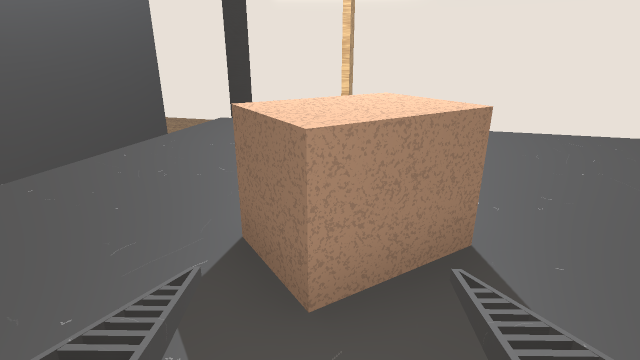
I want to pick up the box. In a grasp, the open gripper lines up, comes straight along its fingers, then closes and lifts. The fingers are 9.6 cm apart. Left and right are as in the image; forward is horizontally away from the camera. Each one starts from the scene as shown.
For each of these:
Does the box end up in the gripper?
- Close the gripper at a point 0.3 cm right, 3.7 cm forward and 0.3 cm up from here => No.
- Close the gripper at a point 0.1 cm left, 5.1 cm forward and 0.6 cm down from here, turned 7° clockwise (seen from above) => No.
